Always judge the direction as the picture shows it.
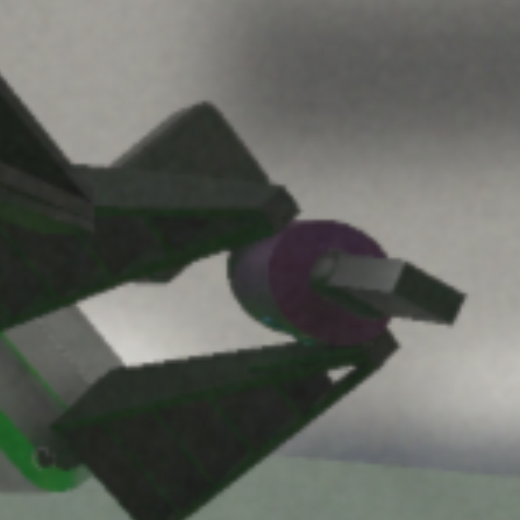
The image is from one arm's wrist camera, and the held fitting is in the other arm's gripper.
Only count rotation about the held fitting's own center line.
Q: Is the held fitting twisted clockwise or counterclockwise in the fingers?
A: Counterclockwise

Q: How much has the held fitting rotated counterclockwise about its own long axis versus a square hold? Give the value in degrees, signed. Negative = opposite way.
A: 25
